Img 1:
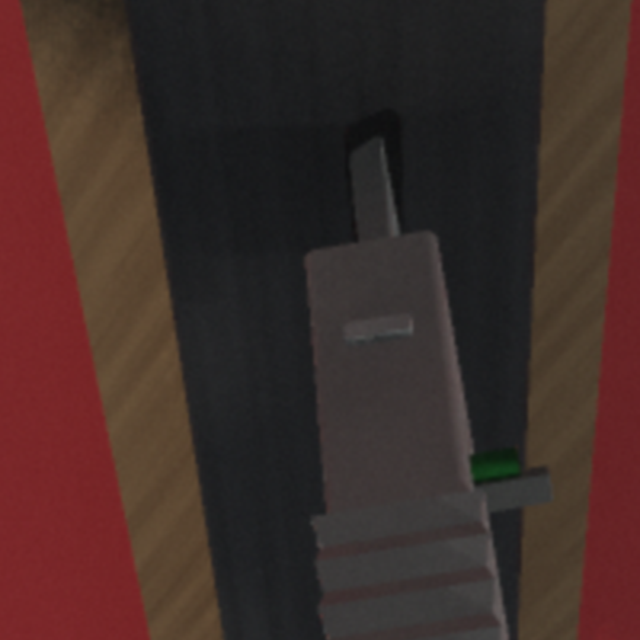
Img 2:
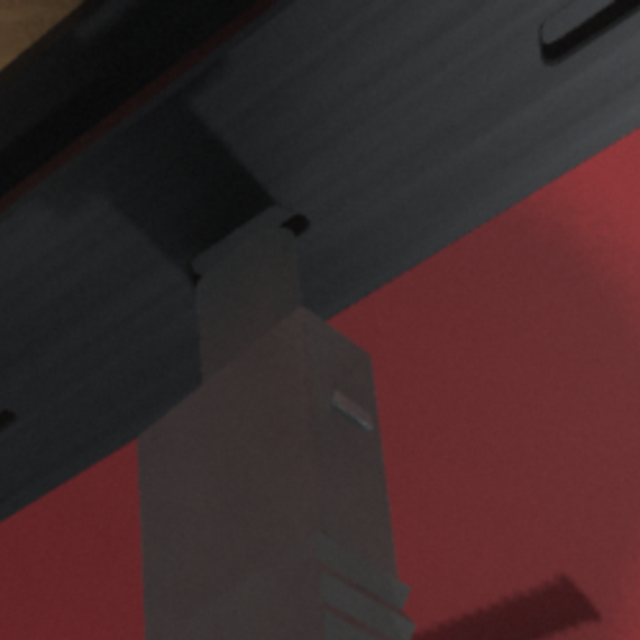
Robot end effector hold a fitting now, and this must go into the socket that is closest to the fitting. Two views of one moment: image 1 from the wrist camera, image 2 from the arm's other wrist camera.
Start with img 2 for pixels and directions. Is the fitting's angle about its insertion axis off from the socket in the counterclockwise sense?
Yes.

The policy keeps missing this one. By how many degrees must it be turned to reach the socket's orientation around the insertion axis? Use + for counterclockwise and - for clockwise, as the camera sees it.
-7°
